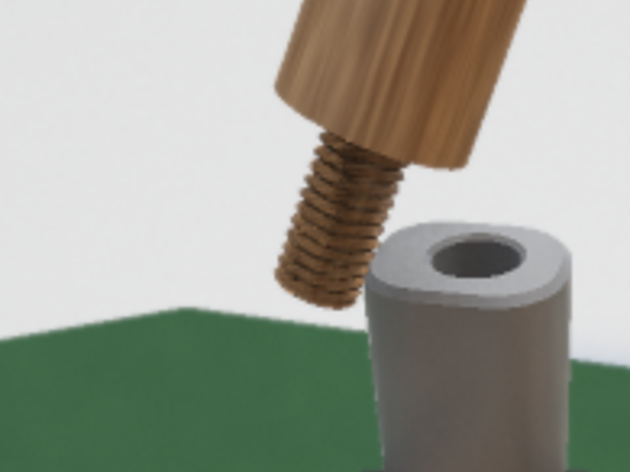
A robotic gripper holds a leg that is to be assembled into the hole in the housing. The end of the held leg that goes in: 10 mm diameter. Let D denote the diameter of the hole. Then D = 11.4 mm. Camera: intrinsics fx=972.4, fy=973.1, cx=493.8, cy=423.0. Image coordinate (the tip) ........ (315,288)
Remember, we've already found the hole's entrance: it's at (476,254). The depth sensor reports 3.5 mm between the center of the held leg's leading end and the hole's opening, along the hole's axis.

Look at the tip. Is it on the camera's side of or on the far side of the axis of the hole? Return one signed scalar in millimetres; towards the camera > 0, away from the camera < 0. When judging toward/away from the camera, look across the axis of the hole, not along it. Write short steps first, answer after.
Tip at (315,288), hole at (476,254)
Gap along the axis ≈ 3.5 mm
Pushed straight in, it lands at (319,316)
Its miss has a component of 49.0 px towards the camera
Scale that way ≈ 3.89 px/mm
Offset = 49.0 / 3.89 = 12.6 mm
Final answer: +12.6
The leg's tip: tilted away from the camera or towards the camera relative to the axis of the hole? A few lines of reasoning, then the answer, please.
If it were straight, the leg would be seen about 63° from end-on
It's seen about 67° from end-on
Its back end leans 67 - 63 = 4° away from the camera, so its tip points towards the camera
Final answer: Towards
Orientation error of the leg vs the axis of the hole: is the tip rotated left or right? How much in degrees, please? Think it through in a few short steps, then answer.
Tip at (315,288)
30 mm back along its center line: (408,23)
If it were straight, that would be at (273,4)
The difference has a component of 131.7 px right
At about 10.45 px/mm, that's 131.7 / 10.45 = 12.6 mm
Its back end leans asin(12.6 / 30) = 25° that way, so its tip points left
Final answer: Left, 25°
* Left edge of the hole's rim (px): (431,258)
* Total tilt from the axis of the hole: 25°
